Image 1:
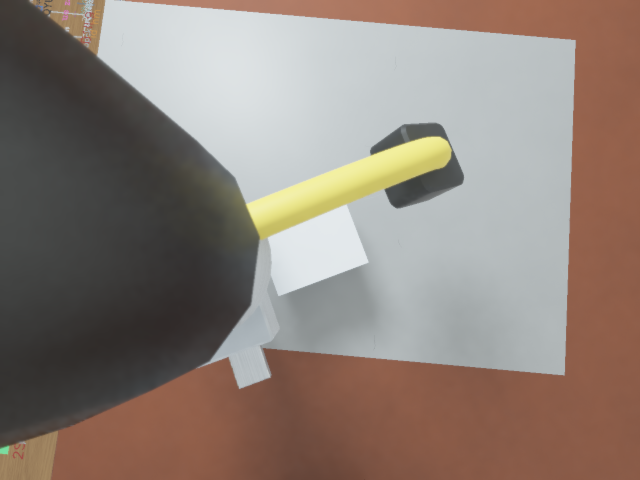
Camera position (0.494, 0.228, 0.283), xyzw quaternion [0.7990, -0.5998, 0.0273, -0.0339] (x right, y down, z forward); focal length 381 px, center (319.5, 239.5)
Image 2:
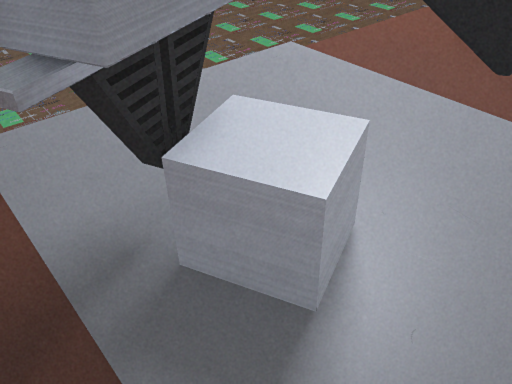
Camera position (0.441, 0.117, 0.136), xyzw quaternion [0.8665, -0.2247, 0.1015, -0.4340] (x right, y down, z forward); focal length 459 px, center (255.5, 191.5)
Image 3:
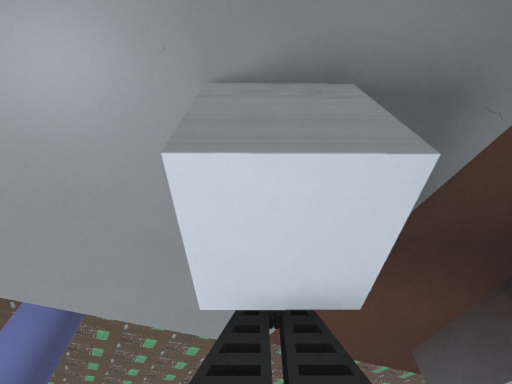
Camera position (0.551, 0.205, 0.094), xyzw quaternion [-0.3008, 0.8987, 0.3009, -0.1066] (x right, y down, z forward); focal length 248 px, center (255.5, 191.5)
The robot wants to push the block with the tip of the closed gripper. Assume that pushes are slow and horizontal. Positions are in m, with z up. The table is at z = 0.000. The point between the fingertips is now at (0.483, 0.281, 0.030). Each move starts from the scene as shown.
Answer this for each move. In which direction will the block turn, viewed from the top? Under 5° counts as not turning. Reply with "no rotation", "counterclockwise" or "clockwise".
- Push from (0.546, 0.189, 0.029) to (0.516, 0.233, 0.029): no rotation
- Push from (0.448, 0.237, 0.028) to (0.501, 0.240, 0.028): clockwise
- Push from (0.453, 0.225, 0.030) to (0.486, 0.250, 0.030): clockwise
